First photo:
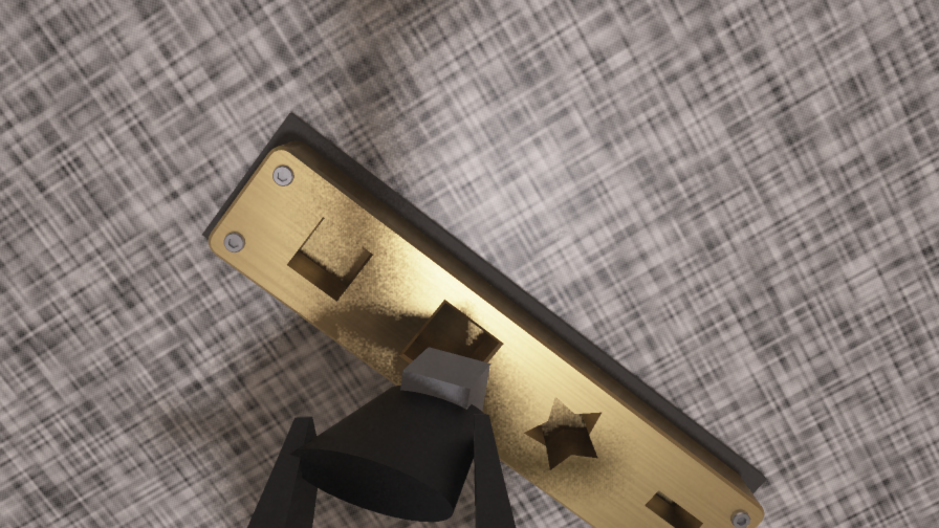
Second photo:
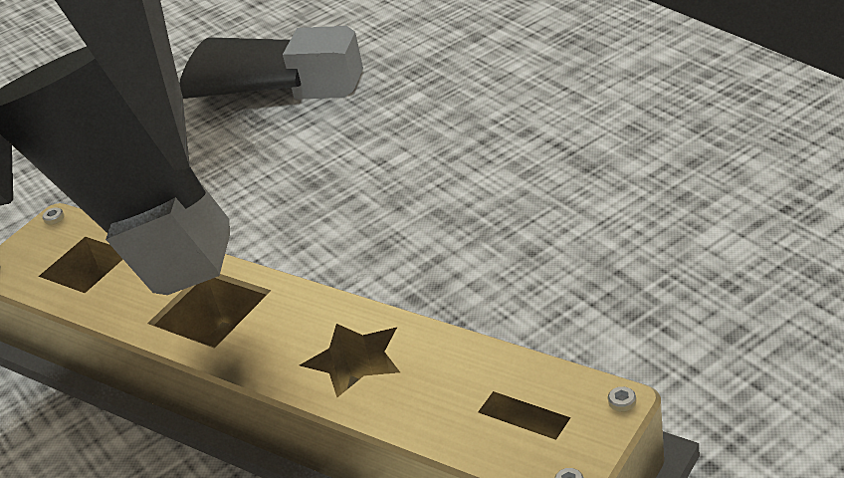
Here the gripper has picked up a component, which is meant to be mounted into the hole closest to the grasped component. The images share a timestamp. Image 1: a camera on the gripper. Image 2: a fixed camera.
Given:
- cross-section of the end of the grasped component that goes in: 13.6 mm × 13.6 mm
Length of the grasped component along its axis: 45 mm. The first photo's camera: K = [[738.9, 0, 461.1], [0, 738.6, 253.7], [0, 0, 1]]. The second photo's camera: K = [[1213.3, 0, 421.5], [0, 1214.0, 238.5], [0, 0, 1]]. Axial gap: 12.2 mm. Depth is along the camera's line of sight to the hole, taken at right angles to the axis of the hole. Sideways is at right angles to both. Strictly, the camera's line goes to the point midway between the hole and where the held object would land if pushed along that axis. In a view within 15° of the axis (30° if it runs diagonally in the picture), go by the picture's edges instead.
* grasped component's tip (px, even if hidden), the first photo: (457, 381)
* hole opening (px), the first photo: (451, 349)
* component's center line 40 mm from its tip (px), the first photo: (380, 470)
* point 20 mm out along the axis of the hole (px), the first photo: (450, 384)
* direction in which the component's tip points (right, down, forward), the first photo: [0.31, -0.20, 0.93]
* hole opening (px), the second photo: (209, 306)
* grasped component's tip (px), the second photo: (199, 264)
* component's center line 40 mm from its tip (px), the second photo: (61, 99)
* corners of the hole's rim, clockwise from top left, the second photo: (152, 322), (205, 271), (265, 291), (214, 344)
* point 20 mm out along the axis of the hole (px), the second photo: (179, 224)
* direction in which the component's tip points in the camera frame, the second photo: [0.46, 0.69, 0.57]
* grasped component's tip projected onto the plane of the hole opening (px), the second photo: (216, 314)
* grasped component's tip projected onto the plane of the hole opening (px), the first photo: (458, 360)
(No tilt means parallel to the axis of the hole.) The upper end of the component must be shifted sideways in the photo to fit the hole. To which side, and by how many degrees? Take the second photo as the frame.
Right, 17°
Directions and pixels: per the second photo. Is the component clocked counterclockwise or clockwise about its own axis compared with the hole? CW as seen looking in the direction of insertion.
counterclockwise
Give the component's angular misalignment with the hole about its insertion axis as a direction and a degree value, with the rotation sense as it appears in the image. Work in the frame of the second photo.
anticlockwise 29 deg
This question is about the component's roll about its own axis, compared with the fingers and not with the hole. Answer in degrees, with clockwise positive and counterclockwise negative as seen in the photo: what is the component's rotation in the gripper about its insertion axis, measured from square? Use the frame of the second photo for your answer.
+10°
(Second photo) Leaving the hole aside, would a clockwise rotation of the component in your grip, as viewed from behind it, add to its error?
Yes
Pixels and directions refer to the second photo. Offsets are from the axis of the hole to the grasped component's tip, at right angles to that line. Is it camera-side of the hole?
Yes.
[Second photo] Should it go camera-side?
No.
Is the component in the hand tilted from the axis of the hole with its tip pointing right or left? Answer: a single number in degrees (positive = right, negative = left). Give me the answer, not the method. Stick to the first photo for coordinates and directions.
+18
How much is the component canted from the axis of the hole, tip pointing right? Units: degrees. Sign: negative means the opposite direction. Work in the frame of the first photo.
+18
